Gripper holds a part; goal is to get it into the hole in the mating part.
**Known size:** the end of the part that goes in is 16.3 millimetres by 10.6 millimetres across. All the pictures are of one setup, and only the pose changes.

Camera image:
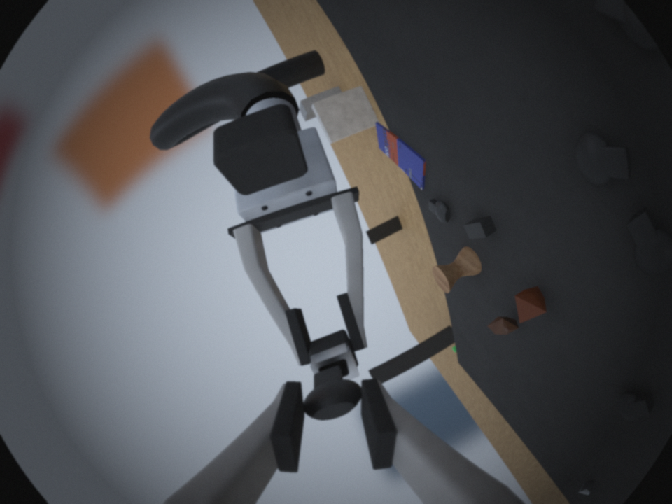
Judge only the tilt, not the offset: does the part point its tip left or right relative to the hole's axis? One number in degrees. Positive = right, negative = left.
-2
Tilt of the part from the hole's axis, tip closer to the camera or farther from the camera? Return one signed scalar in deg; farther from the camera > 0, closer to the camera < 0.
-2
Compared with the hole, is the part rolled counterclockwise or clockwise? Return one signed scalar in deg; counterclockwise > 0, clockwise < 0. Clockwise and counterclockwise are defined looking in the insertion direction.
-1
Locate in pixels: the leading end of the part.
[329, 376]

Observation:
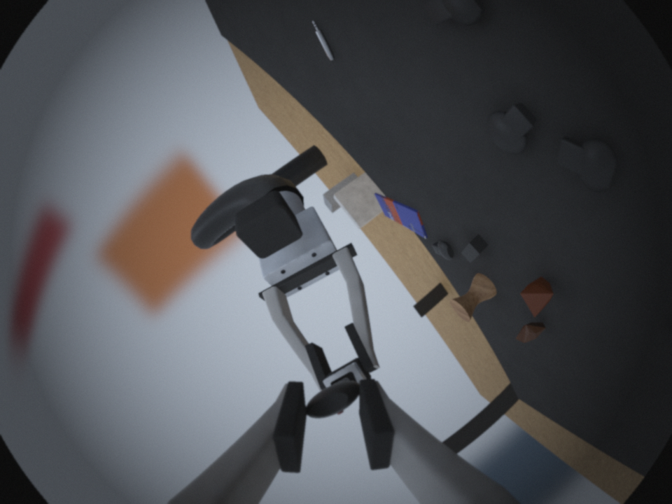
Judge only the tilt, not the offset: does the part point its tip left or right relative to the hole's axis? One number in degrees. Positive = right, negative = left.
0
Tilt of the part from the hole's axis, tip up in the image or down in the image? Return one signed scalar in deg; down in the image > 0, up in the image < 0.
0
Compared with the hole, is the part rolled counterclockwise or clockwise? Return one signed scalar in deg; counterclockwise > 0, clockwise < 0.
0
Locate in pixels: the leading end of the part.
[340, 390]

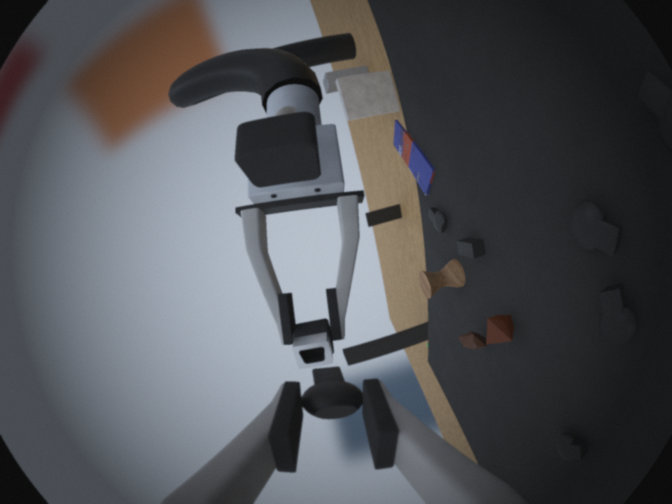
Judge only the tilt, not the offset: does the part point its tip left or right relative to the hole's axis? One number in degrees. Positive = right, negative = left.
-6
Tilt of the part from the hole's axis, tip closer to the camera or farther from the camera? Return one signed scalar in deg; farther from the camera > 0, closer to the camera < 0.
+2
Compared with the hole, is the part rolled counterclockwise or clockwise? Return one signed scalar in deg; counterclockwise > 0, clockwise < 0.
-10
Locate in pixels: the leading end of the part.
[326, 374]

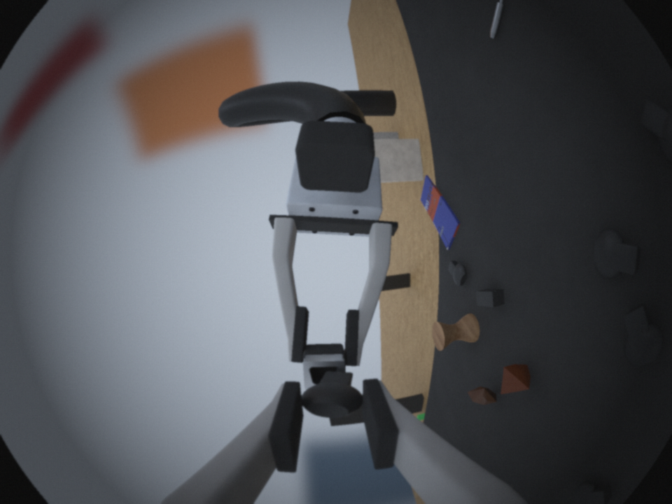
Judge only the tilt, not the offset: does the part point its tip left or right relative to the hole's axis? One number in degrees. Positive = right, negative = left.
+13
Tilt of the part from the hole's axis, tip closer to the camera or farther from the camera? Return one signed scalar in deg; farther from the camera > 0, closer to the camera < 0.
-4
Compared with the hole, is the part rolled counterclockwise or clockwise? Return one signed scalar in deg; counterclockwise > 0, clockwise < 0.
+1
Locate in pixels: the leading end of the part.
[339, 379]
